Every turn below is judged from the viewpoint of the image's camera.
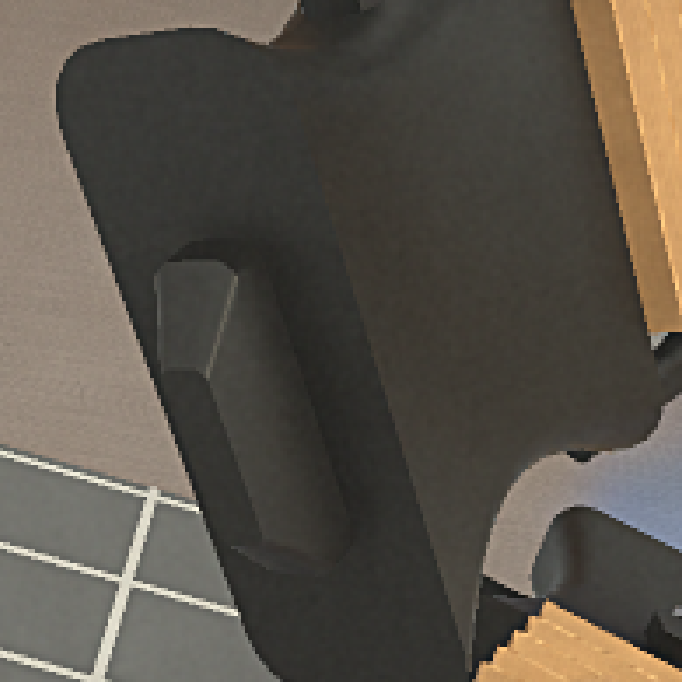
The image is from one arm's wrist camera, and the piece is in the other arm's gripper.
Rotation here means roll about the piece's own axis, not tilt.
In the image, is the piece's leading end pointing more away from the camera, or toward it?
Toward
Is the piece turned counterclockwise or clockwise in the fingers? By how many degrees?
Counterclockwise, 29°
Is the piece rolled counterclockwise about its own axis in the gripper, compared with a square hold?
Yes
